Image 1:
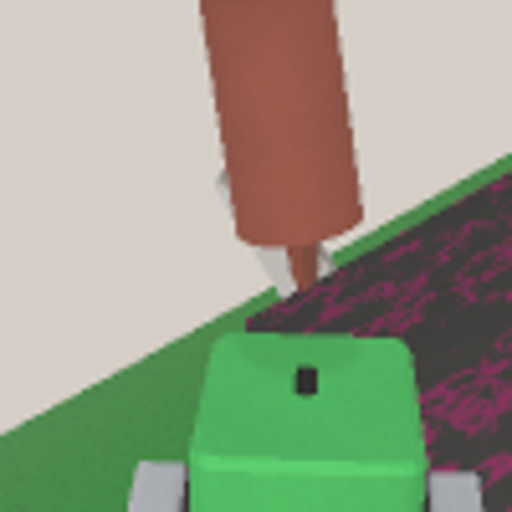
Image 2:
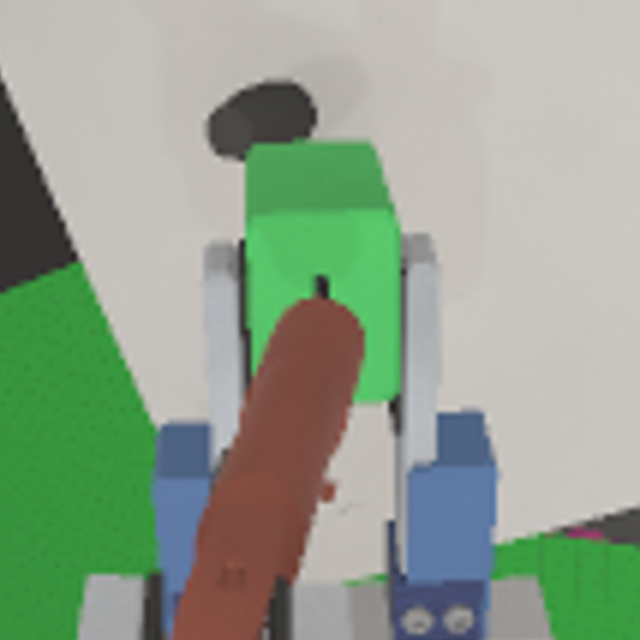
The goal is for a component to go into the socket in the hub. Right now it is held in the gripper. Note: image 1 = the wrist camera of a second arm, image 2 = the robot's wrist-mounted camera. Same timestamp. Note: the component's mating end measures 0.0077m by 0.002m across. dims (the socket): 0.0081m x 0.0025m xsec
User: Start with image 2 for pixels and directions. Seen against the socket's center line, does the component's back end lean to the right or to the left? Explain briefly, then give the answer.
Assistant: Tip at x=324, y=325
50 mm back along its center line: x=272, y=479
If it were straight, that would be at x=343, y=481
The difference has a component of 70.5 px to the left
At about 8.32 px/mm, that's 70.5 / 8.32 = 8.5 mm
Its back end leans asin(8.5 / 50) = 10° that way, so its tip points to the right
So: Left
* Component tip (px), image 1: x=308, y=281
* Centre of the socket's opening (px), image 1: x=305, y=380
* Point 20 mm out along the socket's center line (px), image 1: x=311, y=215
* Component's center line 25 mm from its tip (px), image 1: x=275, y=61
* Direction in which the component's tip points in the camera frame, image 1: [0.14, 0.96, 0.26]
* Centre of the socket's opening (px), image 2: x=321, y=297
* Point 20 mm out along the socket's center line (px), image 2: x=327, y=346
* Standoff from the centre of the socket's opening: 12.2 mm
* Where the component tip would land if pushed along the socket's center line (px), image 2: x=321, y=296
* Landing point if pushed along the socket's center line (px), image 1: x=305, y=380
